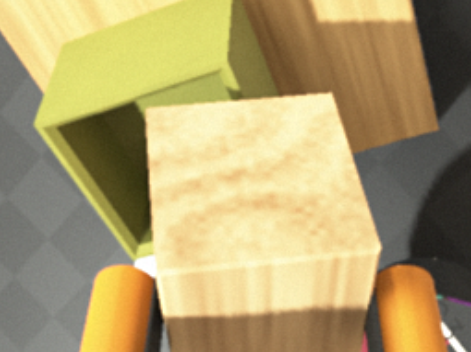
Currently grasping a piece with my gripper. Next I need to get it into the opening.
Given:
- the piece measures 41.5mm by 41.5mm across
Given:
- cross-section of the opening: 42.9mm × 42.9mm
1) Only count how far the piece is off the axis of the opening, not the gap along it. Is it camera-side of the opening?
Yes.

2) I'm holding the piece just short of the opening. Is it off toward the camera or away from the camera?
It's off toward the camera.

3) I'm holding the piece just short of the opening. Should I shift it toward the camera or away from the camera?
I should shift it away from the camera.

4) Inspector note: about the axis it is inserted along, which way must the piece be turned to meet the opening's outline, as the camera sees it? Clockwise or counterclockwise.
counterclockwise

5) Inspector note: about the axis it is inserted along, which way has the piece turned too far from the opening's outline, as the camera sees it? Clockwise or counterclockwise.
clockwise

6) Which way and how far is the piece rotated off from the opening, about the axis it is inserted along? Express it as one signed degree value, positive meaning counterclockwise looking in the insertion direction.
-20°

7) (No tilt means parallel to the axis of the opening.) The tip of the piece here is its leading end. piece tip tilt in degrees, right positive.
-9

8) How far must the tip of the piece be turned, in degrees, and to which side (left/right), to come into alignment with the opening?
9 degrees, right

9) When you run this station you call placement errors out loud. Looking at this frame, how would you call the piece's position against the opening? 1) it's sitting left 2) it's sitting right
2

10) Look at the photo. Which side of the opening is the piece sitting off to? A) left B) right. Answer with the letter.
B
